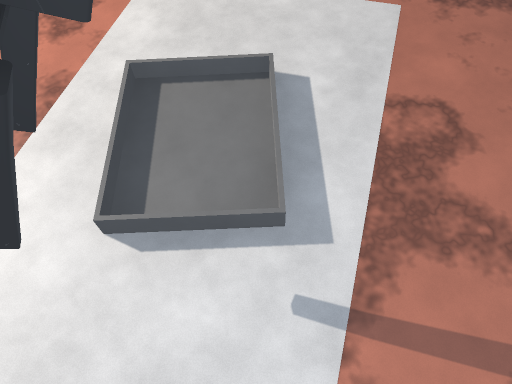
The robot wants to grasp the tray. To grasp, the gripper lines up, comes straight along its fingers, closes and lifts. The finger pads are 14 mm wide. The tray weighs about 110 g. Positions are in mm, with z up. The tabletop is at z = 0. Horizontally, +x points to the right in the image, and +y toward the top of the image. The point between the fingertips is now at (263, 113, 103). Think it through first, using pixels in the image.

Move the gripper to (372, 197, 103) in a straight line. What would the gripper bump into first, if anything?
Path of the gripper's tip: (14, 179) to (219, 69)
Height above the table: 103 mm to 103 mm
Nothing is in the way.
Answer: Nothing
